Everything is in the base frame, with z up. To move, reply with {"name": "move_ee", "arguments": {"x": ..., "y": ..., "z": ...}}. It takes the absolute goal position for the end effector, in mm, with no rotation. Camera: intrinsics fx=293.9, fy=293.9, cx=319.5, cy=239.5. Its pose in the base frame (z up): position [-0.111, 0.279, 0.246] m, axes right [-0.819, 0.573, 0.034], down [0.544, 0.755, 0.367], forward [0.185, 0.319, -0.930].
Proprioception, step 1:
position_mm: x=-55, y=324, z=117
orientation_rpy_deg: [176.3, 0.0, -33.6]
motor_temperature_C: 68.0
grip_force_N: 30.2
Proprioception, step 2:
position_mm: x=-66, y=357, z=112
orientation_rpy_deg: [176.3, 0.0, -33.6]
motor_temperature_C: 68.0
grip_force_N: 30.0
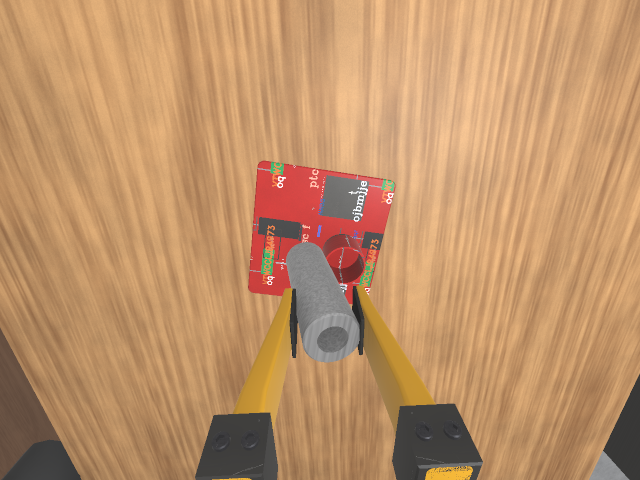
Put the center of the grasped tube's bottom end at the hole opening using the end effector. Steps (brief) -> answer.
Now at x=-66, y=357, z=112
Move by x=-20, y=22, z=-2
x: -66 - 20 = -86
y: 357 + 22 = 379
z: 112 - 2 = 110
=> {"name": "move_ee", "arguments": {"x": -86, "y": 379, "z": 110}}
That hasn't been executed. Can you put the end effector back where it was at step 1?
{"name": "move_ee", "arguments": {"x": -55, "y": 324, "z": 117}}
